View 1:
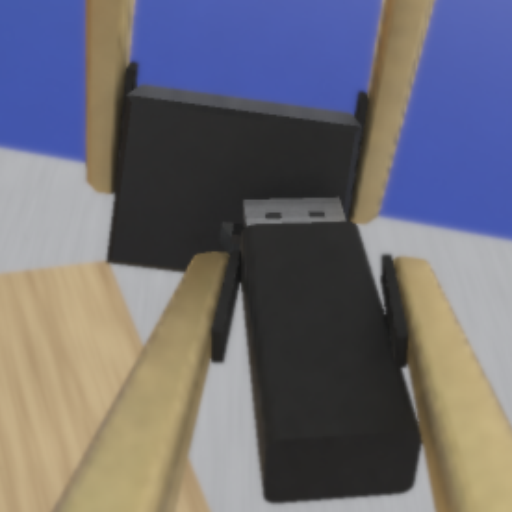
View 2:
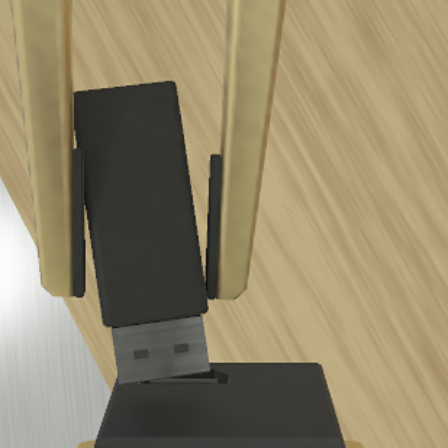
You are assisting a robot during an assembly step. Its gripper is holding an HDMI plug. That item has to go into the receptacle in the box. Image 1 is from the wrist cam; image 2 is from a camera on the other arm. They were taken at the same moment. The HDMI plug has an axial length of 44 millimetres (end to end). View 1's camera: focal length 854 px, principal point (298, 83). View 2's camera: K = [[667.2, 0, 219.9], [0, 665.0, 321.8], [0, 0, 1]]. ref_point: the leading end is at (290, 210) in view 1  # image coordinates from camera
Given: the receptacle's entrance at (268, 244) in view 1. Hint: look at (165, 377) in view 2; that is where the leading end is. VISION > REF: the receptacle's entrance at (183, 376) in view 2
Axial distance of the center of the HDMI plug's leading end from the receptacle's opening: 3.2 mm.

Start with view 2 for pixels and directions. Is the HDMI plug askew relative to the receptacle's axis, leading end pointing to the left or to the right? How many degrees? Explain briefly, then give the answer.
Leading end at (165, 377)
30 mm back along its center line: (137, 186)
If it were straight, that would be at (158, 185)
The difference has a component of 22.8 px to the left
At about 6.86 px/mm, that's 22.8 / 6.86 = 3.3 mm
Its tail end leans asin(3.3 / 30) = 6° that way, so its leading end points to the right
So: Right, 6 degrees
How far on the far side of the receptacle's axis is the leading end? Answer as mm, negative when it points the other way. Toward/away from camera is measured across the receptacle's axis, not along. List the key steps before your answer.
View 2: leading end at (165, 377), receptacle at (183, 376)
View 1: leading end at (290, 210), receptacle at (268, 244)
Let g be the gap along the axis, d the offset away from view 2's camera, and s the offset to the right in view 2
s ≈ -3.0 mm
In view 2 it looks -0.1 mm out along the axis: 0.89 g + 0.46 d + 0.01 s = -0.1
In view 1 it looks -4.9 mm out along the axis: 0.29 g + 0.95 d - 0.06 s = -4.9
Solving: g = 3.2 mm, d = -6.3 mm
So: -6.3
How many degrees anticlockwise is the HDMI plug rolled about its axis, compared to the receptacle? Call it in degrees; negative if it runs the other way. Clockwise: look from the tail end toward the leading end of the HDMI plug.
+7
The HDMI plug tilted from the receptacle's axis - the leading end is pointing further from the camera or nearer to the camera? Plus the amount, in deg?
Nearer, 21 degrees
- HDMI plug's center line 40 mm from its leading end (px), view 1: (335, 435)
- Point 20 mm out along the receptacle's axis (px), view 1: (268, 291)
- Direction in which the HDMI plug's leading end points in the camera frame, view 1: [-0.13, -0.47, 0.88]
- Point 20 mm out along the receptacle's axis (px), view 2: (180, 261)
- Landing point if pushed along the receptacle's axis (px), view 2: (165, 395)
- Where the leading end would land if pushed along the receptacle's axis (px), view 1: (290, 204)
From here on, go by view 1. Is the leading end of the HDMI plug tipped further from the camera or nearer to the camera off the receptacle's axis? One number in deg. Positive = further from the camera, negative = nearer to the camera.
-22
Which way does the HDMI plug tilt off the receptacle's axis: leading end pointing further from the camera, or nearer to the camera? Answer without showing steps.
Nearer
